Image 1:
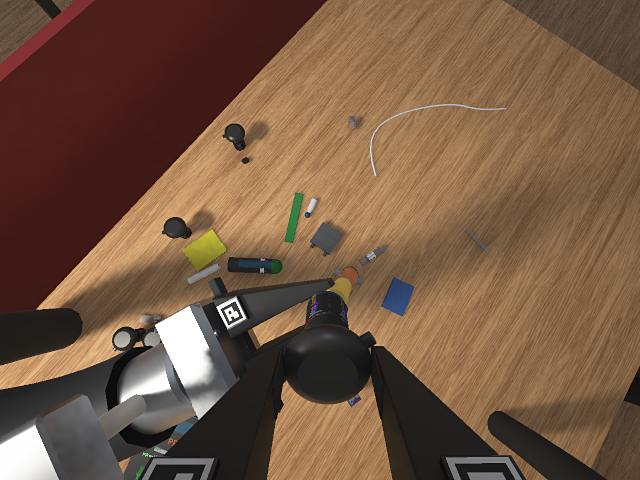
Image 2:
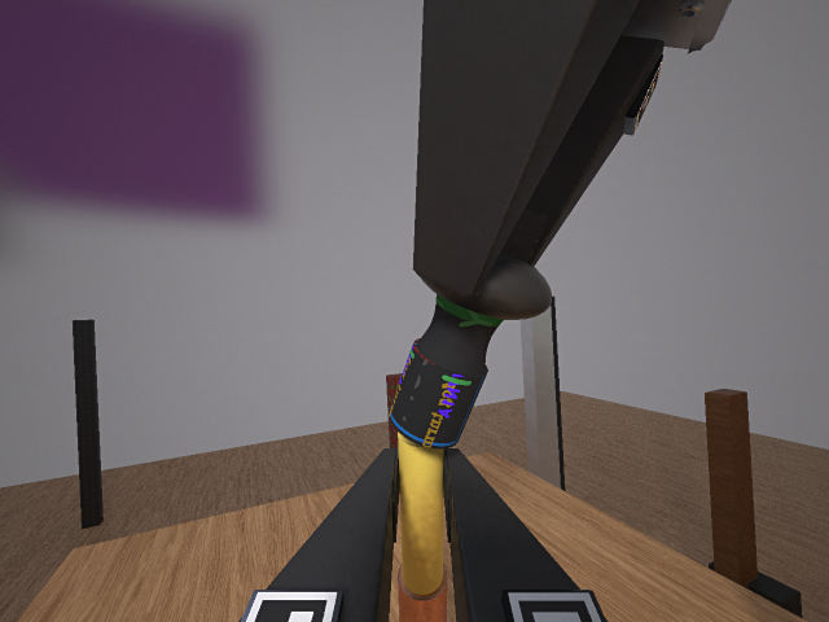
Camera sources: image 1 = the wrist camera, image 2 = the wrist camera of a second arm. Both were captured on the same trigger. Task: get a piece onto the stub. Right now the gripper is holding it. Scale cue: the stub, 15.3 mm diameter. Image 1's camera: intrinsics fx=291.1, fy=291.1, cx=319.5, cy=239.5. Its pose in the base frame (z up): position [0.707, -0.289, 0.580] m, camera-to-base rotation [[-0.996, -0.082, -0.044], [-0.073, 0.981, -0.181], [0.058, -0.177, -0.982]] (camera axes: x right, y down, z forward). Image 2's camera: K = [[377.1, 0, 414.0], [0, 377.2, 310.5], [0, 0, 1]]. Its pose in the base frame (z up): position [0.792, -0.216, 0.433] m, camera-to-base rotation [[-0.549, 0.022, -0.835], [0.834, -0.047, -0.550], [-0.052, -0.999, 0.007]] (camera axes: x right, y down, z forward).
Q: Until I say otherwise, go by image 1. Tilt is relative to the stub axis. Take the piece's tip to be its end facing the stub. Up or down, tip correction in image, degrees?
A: Down 17°
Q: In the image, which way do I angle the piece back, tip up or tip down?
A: Tip down
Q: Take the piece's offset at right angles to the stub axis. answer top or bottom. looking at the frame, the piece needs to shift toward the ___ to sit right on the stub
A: top
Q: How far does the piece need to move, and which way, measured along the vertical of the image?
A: 3.3 mm toward the top
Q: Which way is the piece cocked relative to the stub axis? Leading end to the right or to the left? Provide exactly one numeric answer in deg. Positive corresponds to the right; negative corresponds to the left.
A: -9
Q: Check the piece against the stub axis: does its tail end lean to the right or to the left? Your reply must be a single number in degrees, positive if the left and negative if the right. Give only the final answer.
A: -9
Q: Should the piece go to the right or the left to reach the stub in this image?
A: The right
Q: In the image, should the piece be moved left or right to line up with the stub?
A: Right
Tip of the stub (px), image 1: (333, 300)
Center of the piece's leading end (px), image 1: (326, 308)
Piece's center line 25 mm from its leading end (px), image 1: (326, 332)
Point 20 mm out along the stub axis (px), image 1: (329, 307)
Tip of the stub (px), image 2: (420, 432)
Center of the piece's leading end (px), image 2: (424, 424)
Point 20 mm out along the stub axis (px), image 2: (420, 378)
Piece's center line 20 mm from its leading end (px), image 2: (445, 369)
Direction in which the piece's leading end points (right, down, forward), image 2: [-0.32, 0.91, 0.27]
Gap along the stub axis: 6.4 mm
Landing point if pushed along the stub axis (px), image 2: (424, 441)
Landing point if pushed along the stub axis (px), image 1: (327, 305)
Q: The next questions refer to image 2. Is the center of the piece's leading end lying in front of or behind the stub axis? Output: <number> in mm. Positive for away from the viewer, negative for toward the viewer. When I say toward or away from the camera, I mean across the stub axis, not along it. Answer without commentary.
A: -4.8
